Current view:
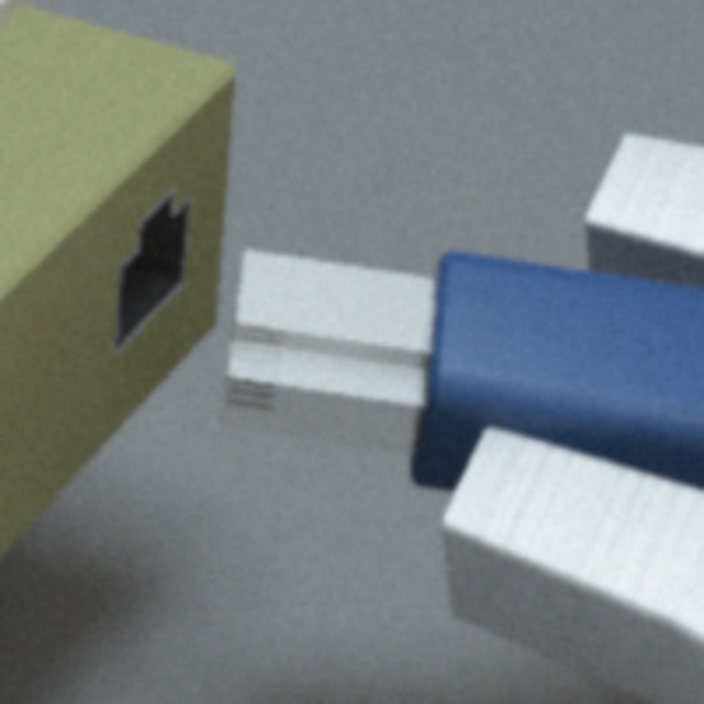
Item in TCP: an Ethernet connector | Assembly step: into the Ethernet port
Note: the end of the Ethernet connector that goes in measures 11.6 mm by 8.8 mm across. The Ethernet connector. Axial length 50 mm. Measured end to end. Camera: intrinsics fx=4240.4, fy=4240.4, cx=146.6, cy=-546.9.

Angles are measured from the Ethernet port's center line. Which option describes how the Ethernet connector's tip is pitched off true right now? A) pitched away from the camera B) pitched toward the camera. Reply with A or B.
B

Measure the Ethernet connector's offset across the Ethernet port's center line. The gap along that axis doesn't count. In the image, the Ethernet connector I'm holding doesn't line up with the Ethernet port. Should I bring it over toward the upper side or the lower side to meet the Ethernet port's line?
upper

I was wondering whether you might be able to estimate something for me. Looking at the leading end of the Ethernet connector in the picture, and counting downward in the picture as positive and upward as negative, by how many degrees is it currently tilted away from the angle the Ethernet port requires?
+8°

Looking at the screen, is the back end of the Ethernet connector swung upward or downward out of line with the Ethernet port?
upward

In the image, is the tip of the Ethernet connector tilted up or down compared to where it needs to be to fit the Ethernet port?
down

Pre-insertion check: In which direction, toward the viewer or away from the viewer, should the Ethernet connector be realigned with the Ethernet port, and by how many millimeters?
Away from the viewer, 4.5 mm
